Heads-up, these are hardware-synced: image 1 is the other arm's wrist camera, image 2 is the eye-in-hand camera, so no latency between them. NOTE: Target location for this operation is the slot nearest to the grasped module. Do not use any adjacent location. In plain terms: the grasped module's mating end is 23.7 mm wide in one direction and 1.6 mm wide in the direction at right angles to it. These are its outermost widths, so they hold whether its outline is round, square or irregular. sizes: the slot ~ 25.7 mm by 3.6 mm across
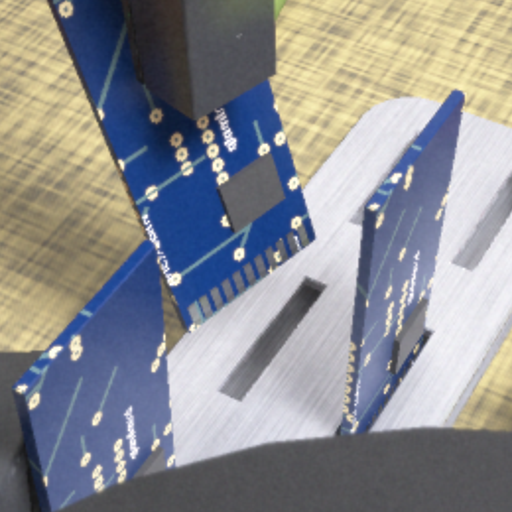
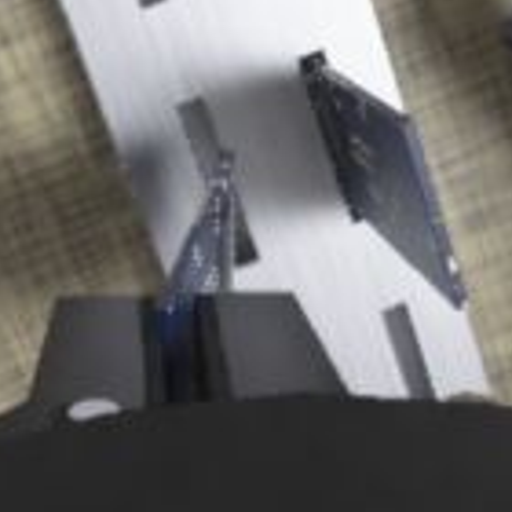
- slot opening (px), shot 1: (274, 336)
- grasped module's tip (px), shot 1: (251, 284)
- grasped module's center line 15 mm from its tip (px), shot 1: (220, 197)
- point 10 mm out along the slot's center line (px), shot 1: (275, 290)
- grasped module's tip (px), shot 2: (228, 233)
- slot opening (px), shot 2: (219, 185)
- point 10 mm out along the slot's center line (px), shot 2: (232, 202)
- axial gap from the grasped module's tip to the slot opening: 13.0 mm
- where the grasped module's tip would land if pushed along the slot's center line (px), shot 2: (212, 210)
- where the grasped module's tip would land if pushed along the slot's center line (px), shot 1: (251, 344)

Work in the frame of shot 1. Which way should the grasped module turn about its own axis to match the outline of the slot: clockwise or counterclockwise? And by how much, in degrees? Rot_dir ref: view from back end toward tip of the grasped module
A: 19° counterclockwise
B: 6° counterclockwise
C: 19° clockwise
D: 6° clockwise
A

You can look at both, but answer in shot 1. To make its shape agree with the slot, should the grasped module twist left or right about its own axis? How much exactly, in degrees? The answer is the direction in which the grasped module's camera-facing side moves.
19° right

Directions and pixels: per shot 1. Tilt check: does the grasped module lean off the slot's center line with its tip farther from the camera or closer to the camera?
closer

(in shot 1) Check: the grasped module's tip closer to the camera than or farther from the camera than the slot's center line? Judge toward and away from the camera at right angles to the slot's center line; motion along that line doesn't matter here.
closer

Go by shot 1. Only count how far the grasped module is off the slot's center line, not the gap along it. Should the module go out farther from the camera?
Yes

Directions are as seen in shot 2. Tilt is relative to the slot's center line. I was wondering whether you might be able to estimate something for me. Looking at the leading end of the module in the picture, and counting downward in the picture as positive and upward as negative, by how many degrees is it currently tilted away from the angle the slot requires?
-7°

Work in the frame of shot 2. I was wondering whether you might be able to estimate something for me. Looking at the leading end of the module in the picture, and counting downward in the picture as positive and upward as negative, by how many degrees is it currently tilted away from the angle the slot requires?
-7°
